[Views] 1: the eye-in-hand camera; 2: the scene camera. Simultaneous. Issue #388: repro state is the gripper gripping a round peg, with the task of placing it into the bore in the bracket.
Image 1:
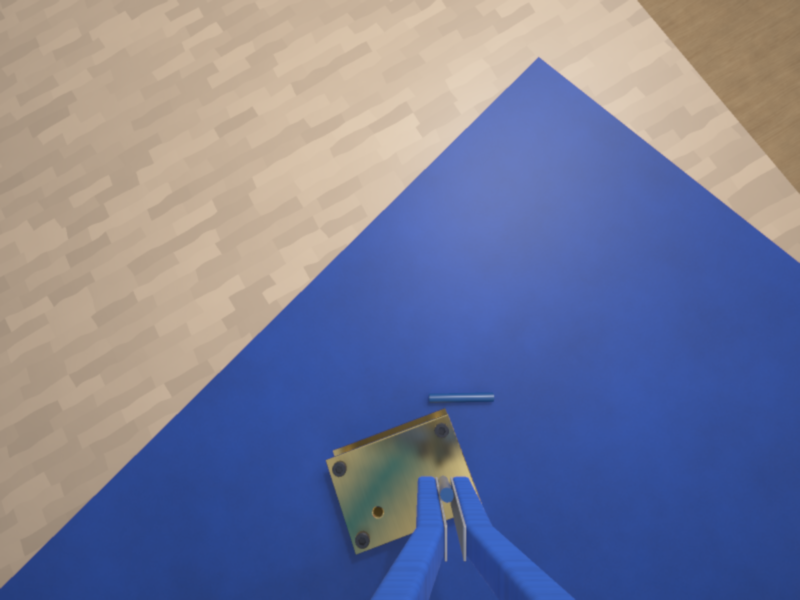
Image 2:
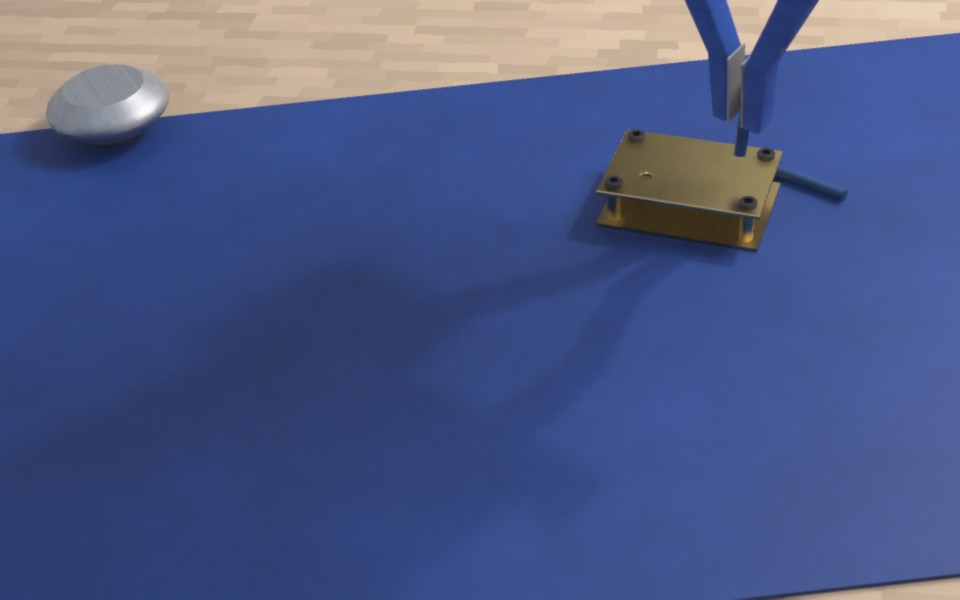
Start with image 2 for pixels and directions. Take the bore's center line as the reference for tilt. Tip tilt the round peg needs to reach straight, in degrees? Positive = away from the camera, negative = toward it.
+12°

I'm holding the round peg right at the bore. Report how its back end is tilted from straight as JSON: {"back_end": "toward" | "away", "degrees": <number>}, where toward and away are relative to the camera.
{"back_end": "away", "degrees": 12}

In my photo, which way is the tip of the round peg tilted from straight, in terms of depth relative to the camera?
Toward the camera

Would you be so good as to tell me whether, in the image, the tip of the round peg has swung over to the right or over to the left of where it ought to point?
It has swung 5° over to the left.

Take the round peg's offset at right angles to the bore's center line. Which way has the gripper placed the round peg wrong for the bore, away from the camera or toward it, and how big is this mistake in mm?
Toward the camera, 1.0 mm.

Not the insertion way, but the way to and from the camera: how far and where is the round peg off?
1.0 mm too close to the camera

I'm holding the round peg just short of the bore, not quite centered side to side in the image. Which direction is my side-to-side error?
Rightward.

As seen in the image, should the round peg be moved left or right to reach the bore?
Left

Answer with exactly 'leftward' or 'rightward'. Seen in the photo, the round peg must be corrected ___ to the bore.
leftward
